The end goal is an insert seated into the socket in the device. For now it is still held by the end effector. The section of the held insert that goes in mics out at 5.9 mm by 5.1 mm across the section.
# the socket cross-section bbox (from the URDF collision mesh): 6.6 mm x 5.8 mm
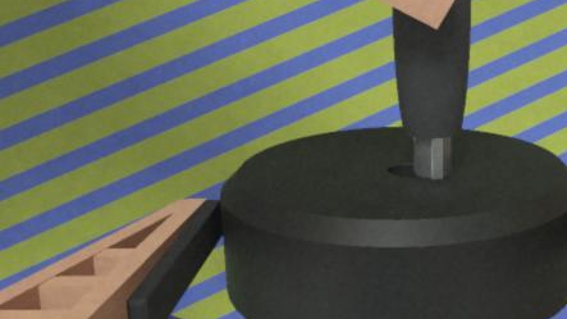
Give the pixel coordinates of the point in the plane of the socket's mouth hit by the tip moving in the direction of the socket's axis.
(432, 174)

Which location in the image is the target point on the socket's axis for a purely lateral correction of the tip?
(408, 167)

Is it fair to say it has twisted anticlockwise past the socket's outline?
Yes

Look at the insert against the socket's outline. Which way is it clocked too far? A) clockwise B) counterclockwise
B

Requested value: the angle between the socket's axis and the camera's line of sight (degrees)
73.4

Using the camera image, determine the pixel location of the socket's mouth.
(408, 169)

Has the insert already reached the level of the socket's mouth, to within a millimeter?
Yes

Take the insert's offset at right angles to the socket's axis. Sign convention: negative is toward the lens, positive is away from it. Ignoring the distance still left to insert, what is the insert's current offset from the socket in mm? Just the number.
-2.5

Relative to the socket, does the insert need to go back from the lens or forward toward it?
Back from the lens, 2.5 mm.

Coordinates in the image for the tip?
(432, 172)

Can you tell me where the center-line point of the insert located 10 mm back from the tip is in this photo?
(432, 101)

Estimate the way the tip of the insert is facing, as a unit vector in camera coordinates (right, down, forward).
[-0.01, 0.95, 0.31]
